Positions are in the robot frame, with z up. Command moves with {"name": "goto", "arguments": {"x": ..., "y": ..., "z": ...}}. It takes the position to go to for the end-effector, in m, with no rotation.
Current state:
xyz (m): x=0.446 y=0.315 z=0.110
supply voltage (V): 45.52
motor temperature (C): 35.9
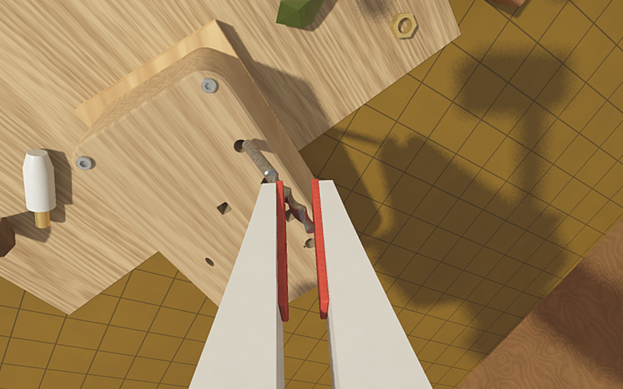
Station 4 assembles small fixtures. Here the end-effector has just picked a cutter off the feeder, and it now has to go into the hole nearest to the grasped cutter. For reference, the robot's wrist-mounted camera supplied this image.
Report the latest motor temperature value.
35.9 C
